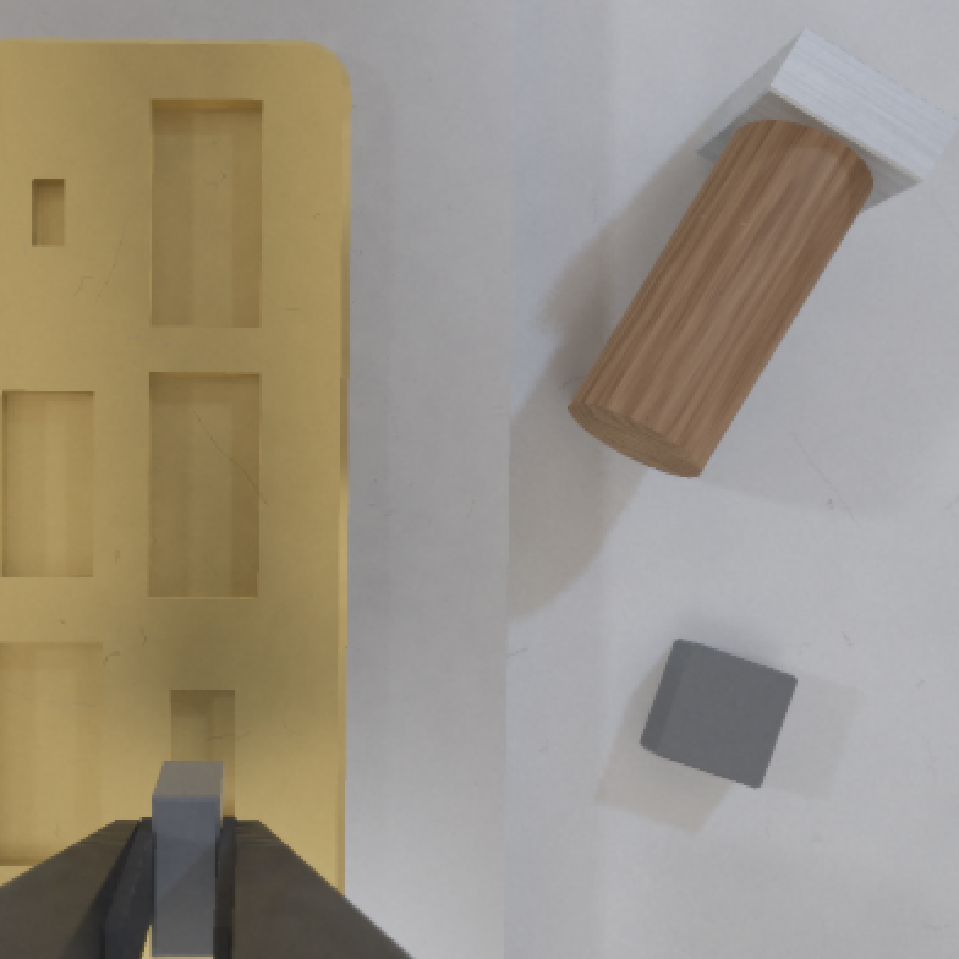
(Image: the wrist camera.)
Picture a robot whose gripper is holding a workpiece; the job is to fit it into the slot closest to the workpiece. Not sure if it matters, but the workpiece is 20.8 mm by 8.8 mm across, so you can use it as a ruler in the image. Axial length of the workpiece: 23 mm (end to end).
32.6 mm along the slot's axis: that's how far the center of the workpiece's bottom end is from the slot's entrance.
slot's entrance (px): (202, 755)
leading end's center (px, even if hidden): (193, 829)
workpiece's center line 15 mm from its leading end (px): (188, 860)
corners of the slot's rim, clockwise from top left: (169, 689), (235, 689), (234, 821), (168, 821)
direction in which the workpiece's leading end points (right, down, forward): [-0.01, -0.02, 1.00]
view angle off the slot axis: 12 degrees
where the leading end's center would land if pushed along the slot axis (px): (201, 779)
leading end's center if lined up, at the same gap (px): (193, 801)
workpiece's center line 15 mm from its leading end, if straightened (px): (188, 860)

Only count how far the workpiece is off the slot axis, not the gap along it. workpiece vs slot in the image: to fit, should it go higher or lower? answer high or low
high

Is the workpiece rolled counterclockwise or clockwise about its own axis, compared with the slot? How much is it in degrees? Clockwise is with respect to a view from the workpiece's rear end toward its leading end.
0 degrees
